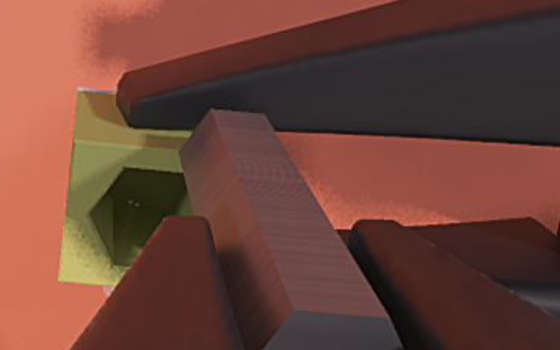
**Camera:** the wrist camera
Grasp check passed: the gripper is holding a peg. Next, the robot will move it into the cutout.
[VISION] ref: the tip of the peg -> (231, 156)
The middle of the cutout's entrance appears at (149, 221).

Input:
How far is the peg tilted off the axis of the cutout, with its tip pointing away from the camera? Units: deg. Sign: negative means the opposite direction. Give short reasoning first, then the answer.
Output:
If it were straight, the peg would be seen about 21° from end-on
It's seen about 18° from end-on
Its tail end leans 21 - 18 = 3° closer to the camera, so its tip points farther from the camera
=> 3
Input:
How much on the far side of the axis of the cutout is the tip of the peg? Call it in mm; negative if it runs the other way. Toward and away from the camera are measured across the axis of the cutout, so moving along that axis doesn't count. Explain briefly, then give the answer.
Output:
Tip at (231, 156), cutout at (149, 221)
Gap along the axis ≈ 0.6 mm
Pushed straight in, it lands at (231, 155)
Its miss has a component of 48.4 px closer to the camera
Scale that way ≈ 6.55 px/mm
Offset = 48.4 / 6.55 = 7.4 mm
=> -7.4
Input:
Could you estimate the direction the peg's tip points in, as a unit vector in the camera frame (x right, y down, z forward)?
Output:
[0.00, -0.18, 0.98]
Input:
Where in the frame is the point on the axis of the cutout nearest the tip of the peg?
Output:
(150, 222)
